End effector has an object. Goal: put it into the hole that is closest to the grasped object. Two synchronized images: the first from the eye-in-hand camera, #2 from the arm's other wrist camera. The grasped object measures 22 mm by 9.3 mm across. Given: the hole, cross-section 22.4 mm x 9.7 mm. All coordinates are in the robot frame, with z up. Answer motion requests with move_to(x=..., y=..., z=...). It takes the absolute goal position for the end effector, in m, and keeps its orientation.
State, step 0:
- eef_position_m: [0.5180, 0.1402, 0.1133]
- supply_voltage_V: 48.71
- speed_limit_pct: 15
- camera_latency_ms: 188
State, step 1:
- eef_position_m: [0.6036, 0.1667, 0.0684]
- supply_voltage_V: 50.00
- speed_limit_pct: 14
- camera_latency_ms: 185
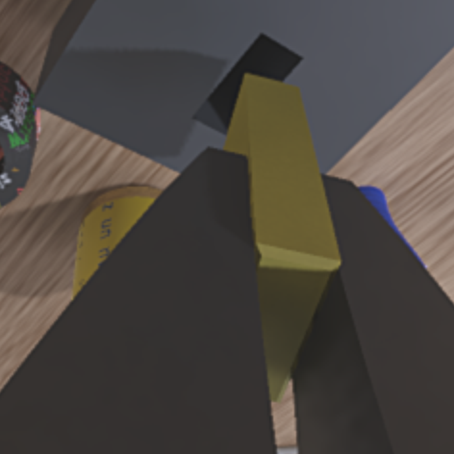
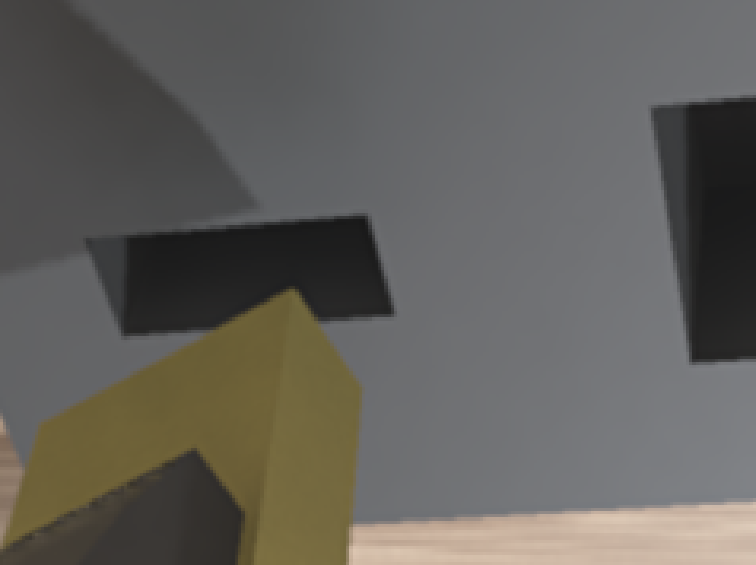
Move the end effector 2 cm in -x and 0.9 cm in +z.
move_to(x=0.5836, y=0.1667, z=0.0774)
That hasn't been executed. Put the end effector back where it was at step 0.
move_to(x=0.5180, y=0.1402, z=0.1133)
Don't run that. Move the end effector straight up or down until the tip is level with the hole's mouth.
move_to(x=0.6036, y=0.1667, z=0.0553)
